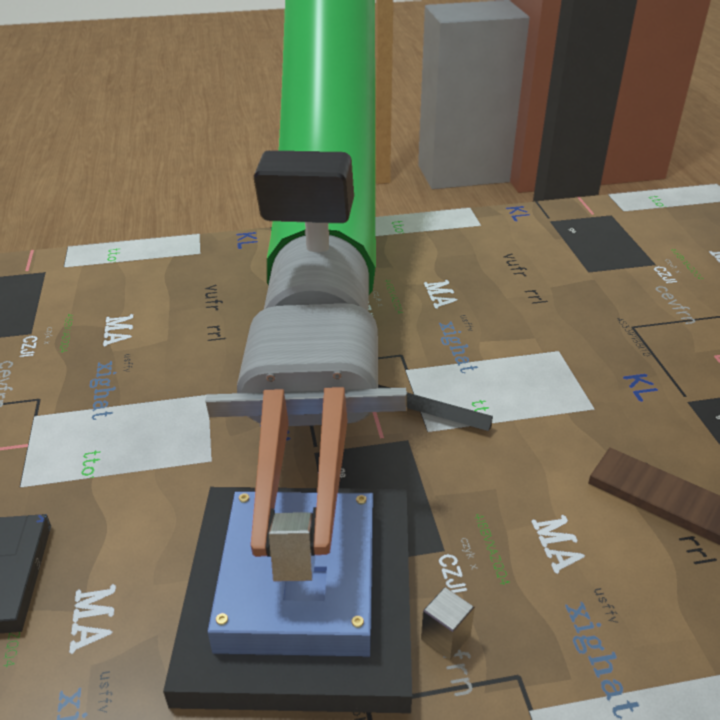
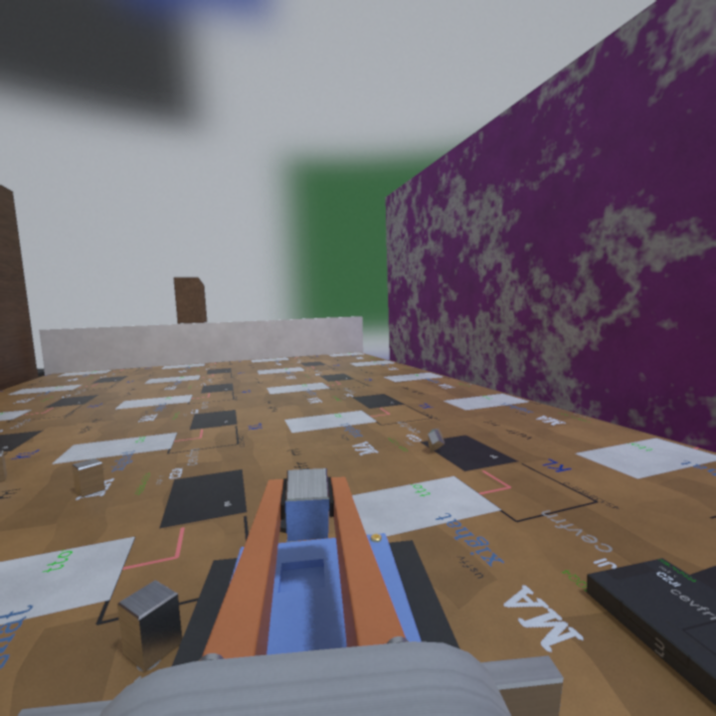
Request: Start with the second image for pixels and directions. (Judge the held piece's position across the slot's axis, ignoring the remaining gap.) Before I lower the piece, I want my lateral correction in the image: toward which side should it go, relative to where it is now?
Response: The left.

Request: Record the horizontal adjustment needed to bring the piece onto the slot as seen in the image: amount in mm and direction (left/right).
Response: 3.5 mm left

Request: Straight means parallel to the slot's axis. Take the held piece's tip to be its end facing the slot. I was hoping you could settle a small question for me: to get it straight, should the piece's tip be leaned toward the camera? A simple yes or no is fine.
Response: Yes

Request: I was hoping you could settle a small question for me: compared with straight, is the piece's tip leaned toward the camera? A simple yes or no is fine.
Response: No

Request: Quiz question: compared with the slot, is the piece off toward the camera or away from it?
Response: Away from it
